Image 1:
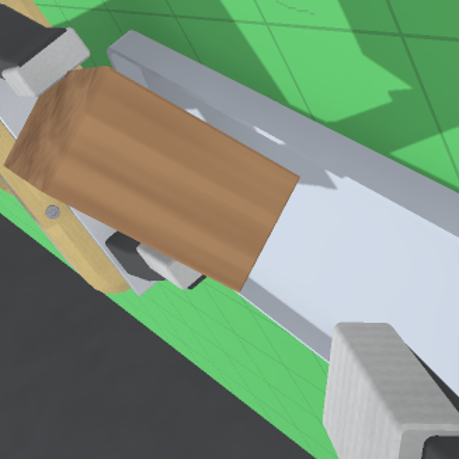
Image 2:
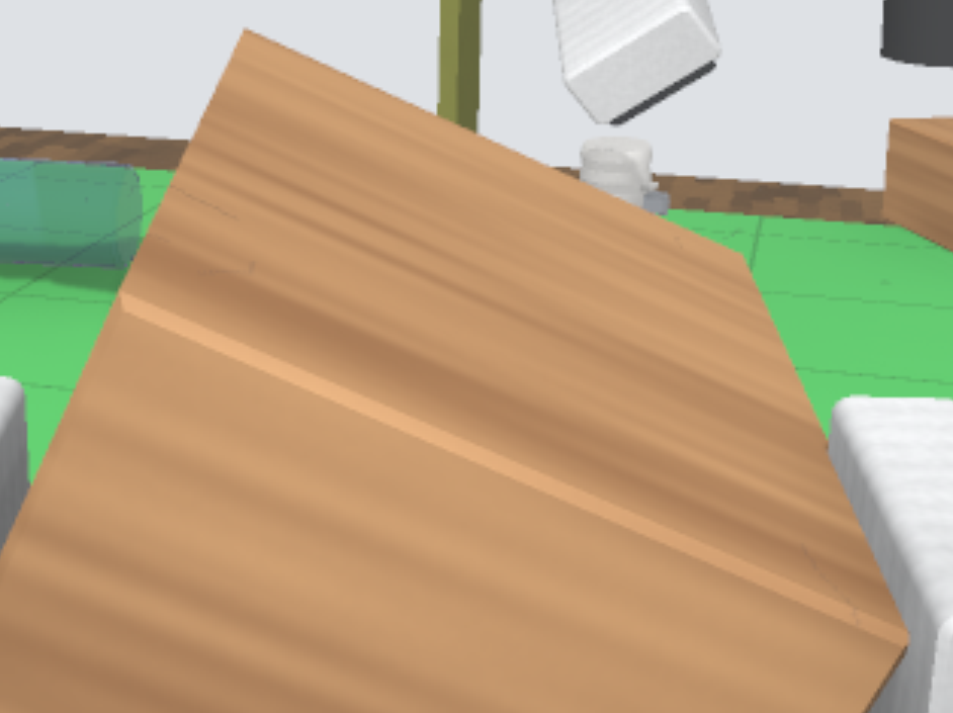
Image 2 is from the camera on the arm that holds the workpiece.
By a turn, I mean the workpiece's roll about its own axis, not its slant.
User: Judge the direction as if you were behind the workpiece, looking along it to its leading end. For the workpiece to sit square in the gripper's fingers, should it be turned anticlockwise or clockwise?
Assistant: Anticlockwise
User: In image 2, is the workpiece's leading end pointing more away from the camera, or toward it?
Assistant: Away
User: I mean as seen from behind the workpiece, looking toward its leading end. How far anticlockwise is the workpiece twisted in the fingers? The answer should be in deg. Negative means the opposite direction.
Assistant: -24
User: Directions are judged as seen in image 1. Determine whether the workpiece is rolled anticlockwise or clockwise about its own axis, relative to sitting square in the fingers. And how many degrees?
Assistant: Anticlockwise, 24°
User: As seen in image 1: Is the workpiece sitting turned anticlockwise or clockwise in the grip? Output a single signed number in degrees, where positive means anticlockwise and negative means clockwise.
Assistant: +24
